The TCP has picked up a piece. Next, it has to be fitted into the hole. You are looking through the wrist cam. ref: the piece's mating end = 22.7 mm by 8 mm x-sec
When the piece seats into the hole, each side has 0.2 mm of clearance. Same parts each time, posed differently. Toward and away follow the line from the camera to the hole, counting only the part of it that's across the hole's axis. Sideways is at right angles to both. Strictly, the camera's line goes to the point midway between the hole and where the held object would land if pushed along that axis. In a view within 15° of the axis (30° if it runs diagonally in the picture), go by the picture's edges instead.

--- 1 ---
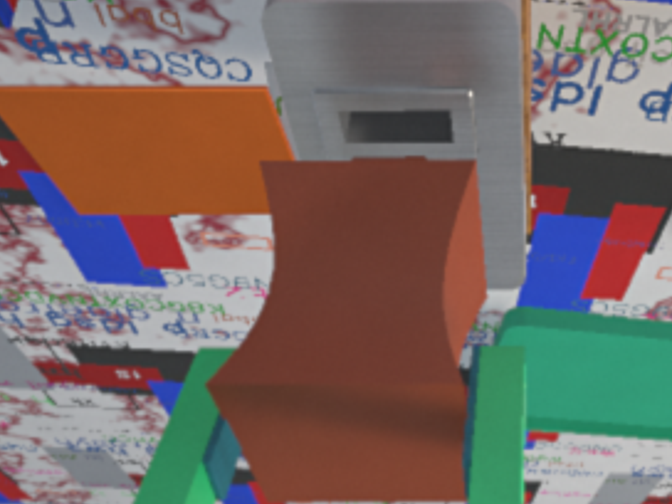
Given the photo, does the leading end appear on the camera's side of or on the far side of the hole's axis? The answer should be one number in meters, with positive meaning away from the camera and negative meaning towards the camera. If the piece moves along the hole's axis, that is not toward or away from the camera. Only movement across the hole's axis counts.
0.0000
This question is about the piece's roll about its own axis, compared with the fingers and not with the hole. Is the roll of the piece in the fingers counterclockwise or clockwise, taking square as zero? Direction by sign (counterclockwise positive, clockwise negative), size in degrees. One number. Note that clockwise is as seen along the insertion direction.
0
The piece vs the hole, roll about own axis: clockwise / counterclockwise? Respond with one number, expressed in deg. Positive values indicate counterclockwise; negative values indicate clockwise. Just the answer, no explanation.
0

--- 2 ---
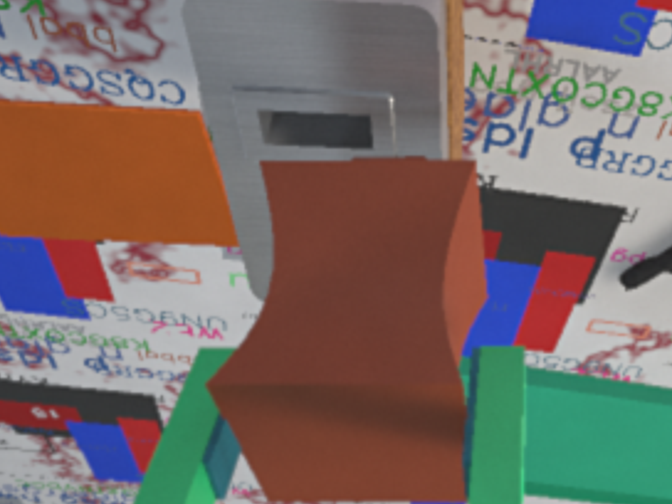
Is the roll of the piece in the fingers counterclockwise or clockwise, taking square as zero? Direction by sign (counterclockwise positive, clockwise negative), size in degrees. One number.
0
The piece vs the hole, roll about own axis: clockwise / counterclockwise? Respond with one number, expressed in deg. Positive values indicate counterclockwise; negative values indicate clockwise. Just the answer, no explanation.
4

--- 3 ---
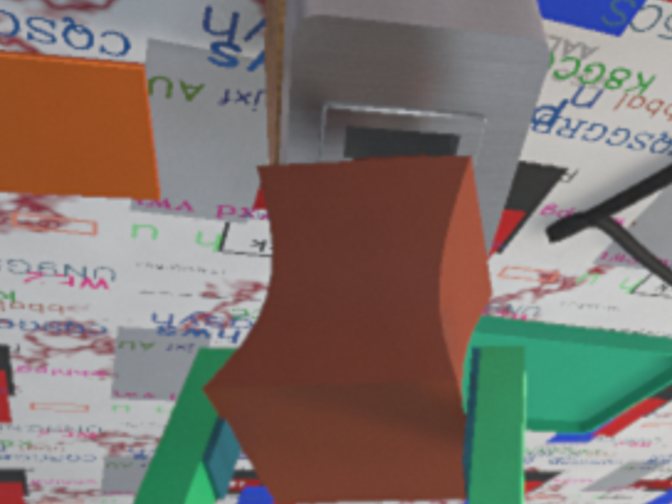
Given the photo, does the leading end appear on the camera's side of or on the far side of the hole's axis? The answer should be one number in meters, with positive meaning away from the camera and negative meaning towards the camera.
0.0001
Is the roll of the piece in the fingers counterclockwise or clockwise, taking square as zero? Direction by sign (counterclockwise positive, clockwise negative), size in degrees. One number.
3
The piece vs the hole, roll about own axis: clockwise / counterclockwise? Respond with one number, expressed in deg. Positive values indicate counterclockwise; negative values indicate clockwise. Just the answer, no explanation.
18

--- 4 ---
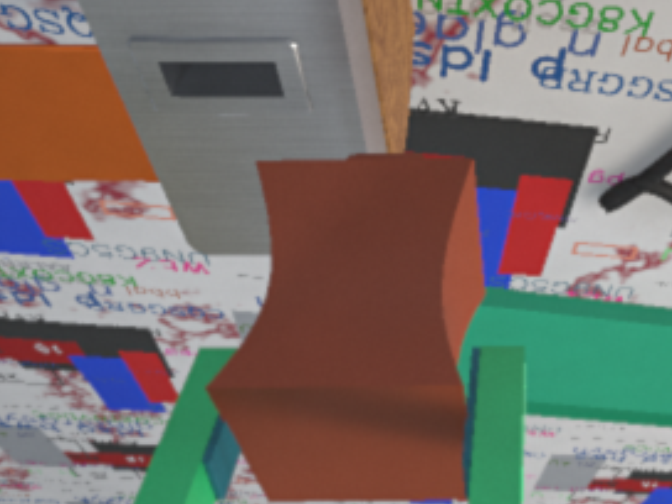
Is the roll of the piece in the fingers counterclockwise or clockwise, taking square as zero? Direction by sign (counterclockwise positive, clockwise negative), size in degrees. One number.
0
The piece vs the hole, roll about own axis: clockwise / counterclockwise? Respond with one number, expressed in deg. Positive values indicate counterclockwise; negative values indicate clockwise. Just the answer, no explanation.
1

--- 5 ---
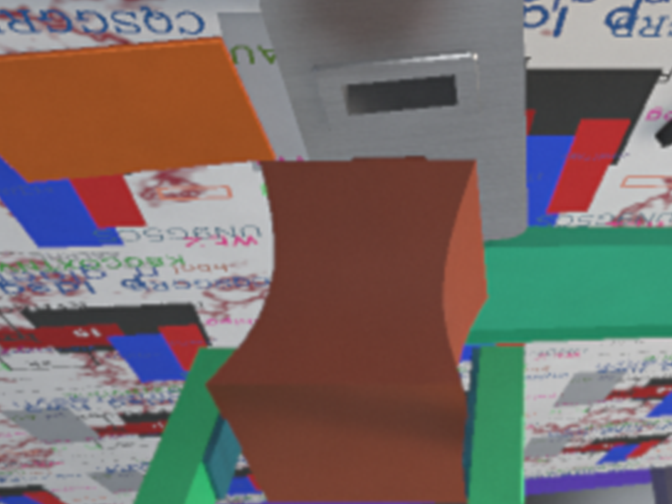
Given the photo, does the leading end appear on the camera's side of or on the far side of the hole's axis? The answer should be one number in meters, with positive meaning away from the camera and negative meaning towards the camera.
0.0037
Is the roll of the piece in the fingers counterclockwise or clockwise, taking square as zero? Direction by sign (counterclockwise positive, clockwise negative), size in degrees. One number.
0
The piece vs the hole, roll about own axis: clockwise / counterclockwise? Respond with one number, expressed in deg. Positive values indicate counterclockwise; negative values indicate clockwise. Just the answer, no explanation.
0

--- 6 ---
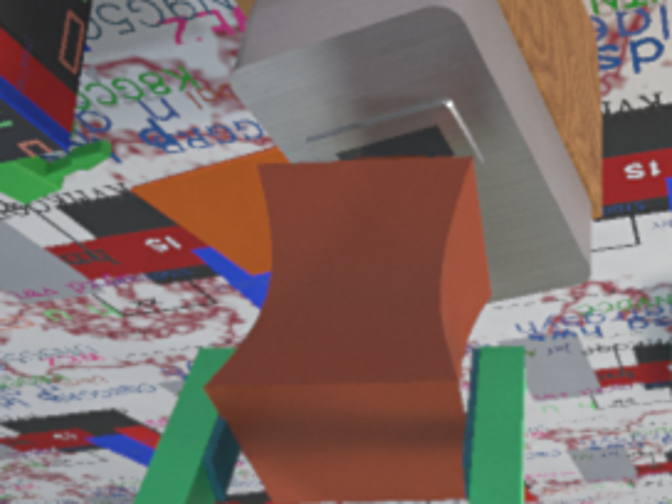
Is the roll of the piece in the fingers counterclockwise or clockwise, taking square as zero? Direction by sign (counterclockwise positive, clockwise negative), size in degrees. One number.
2
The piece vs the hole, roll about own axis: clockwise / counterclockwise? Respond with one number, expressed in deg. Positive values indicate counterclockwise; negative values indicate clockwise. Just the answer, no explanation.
-18
